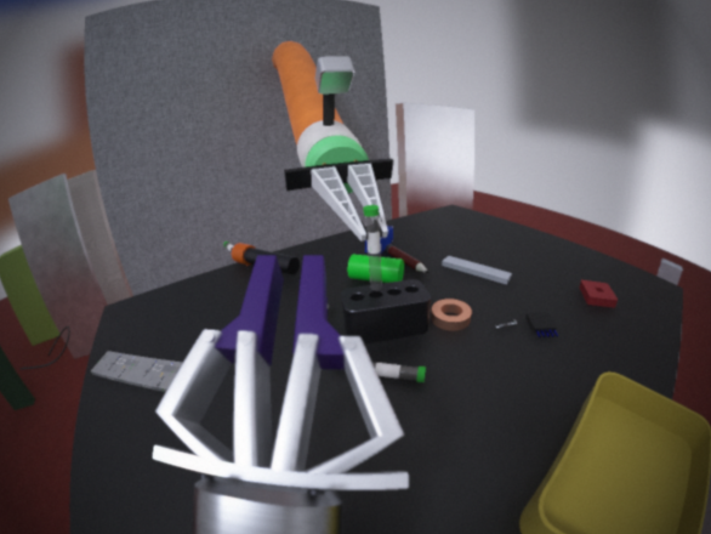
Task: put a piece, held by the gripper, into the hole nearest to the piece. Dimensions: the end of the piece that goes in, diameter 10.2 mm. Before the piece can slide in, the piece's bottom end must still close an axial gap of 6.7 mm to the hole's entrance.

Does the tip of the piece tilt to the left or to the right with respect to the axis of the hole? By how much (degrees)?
Right, 1°
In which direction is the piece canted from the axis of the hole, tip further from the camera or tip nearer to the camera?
Further
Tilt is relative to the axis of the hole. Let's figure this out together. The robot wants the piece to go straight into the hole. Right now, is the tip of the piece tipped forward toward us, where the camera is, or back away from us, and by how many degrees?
Back away from us, 5 degrees.
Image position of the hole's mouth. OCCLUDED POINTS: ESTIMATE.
(375, 294)
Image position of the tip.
(376, 287)
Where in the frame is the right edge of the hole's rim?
(383, 293)
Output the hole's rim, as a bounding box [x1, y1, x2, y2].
[368, 290, 382, 297]
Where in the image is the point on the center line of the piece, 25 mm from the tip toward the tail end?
(375, 263)
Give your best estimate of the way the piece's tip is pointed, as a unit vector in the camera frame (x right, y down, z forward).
[0.10, 0.85, 0.52]
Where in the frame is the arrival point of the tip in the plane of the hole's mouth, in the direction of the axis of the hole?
(376, 293)
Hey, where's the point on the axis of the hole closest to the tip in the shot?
(375, 287)
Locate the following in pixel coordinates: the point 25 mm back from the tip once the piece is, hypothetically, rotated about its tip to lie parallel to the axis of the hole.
(375, 262)
